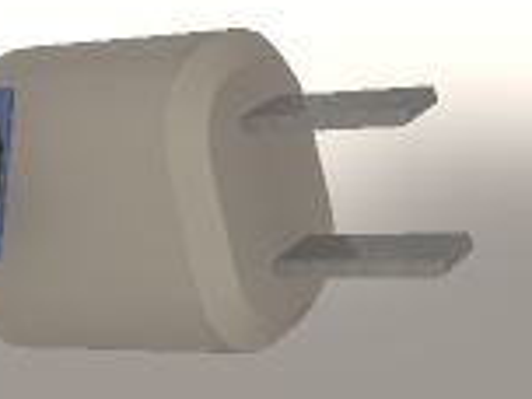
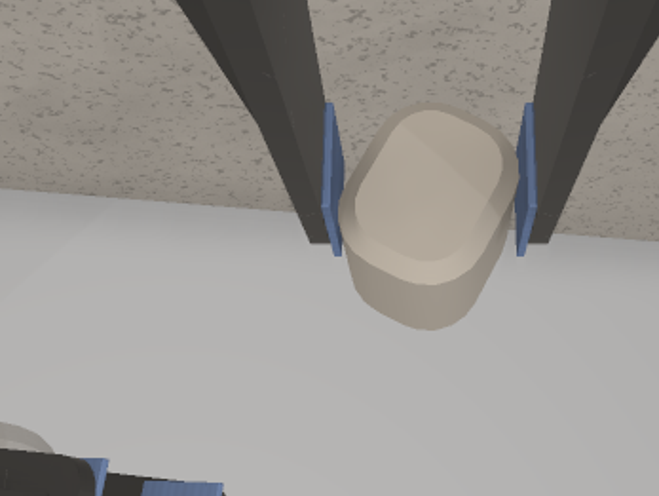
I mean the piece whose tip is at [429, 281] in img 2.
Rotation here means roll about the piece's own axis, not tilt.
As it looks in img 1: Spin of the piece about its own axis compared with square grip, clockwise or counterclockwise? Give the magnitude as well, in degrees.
Counterclockwise, 27.9 degrees
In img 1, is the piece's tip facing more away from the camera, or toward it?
Toward
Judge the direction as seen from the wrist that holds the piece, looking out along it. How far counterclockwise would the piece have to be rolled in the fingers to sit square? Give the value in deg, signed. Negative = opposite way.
27.9
